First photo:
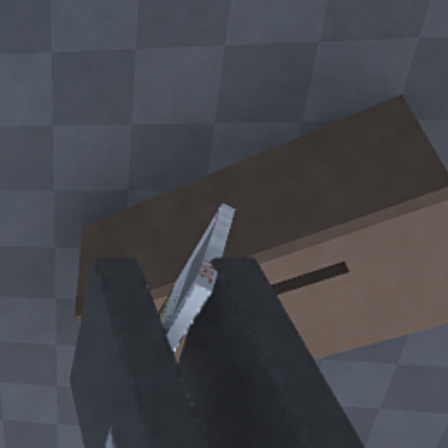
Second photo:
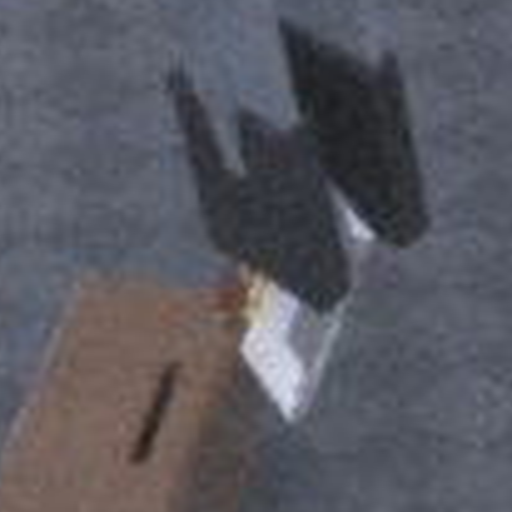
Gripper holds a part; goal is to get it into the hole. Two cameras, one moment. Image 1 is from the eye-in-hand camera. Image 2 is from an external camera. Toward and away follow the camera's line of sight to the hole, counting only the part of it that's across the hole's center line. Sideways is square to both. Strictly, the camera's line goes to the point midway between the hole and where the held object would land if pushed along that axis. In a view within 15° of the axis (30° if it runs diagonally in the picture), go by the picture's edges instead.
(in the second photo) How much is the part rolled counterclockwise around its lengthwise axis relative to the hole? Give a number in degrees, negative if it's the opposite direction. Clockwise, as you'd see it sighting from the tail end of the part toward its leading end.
41
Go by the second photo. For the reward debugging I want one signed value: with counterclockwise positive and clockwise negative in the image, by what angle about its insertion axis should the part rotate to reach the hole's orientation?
-41°
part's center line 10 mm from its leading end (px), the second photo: x=278, y=310
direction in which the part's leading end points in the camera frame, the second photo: [-0.27, 0.71, 0.65]
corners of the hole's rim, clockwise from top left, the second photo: x=167, y=361, x=184, y=362, x=145, y=465, x=127, y=463
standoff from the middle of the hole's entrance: 3.9 mm
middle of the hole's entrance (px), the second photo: x=156, y=412
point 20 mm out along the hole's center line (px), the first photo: x=286, y=377
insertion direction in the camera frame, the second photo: [0.06, 0.76, 0.65]
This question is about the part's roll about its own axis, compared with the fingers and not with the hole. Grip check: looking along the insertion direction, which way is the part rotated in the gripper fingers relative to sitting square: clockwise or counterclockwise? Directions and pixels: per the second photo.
Clockwise
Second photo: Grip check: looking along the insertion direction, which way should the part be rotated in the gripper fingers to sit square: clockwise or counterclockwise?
Counterclockwise
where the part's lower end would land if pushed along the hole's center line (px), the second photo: x=257, y=388
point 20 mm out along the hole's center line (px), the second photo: x=150, y=295
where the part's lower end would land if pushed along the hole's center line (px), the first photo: x=190, y=254
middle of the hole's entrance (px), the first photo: x=268, y=291
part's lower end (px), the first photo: x=191, y=268
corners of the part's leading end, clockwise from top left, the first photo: x=222, y=202, x=235, y=208, x=163, y=328, x=152, y=322
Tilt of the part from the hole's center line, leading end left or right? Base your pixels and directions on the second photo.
left
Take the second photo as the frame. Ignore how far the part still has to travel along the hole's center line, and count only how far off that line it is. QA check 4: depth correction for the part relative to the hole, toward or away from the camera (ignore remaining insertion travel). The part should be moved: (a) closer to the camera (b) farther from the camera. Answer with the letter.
a
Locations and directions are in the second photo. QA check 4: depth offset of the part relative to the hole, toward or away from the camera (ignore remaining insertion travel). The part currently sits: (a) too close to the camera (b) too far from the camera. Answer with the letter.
b
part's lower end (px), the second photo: x=256, y=365
